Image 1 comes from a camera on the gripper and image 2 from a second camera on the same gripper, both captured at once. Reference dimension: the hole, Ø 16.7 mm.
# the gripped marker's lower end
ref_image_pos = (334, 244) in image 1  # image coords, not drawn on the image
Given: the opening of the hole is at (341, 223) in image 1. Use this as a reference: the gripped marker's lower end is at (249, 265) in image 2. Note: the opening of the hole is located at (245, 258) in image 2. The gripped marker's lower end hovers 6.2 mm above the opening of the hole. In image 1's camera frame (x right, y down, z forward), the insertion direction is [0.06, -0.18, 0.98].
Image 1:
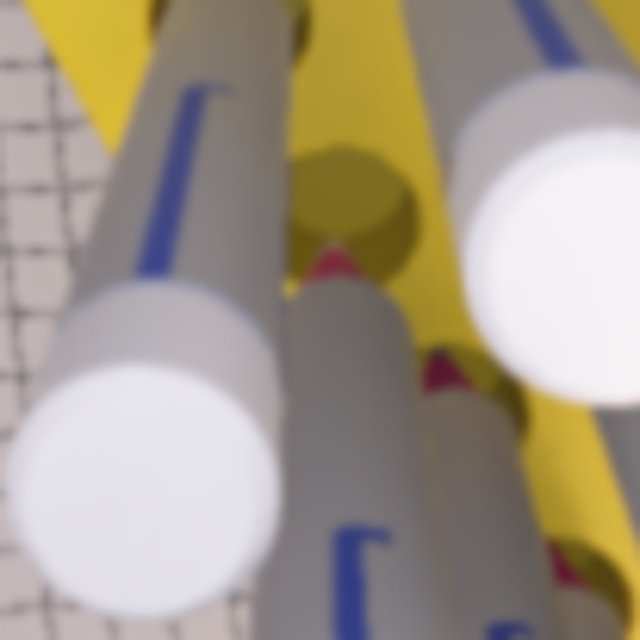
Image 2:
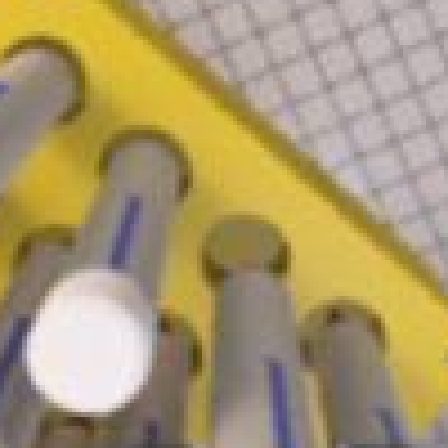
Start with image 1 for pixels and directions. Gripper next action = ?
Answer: It's lined up and straight, so guide it straight in.
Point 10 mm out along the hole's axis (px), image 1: (343, 256)
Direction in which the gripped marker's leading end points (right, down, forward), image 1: [0.06, -0.18, 0.98]
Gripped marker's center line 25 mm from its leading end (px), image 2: (252, 303)
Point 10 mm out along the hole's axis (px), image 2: (245, 272)
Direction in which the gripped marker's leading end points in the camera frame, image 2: [0.00, -0.23, 0.97]
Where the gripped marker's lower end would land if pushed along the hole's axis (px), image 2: (248, 256)
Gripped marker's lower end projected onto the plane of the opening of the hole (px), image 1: (333, 224)
